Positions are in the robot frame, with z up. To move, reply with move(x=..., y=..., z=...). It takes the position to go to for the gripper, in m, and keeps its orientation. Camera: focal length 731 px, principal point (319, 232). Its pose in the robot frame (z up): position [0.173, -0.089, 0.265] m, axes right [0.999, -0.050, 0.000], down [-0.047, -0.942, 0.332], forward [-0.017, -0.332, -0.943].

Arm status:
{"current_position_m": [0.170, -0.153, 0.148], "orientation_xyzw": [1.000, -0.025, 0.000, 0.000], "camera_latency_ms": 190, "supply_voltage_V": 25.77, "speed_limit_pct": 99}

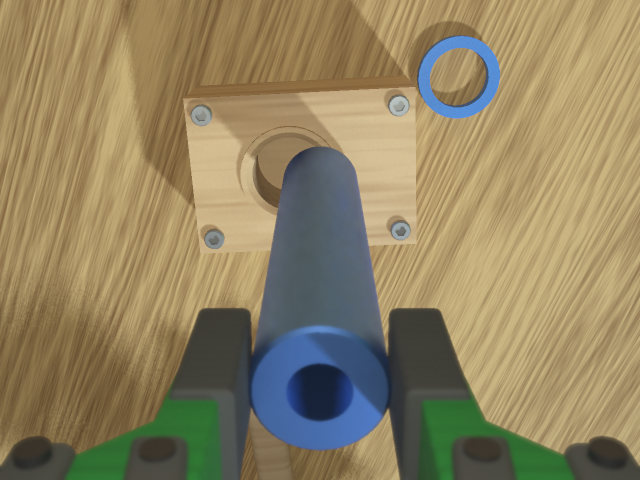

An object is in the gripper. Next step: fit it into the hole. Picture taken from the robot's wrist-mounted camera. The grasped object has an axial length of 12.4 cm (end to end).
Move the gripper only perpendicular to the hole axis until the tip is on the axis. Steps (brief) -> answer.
Now at [0.170, -0.153, 0.148]
Move by [-0.010, 0.002, 0.000]
x: 0.170 - 0.010 = 0.160
y: -0.153 + 0.002 = -0.151
z: 0.148 + 0.000 = 0.148
So: move(x=0.160, y=-0.151, z=0.148)
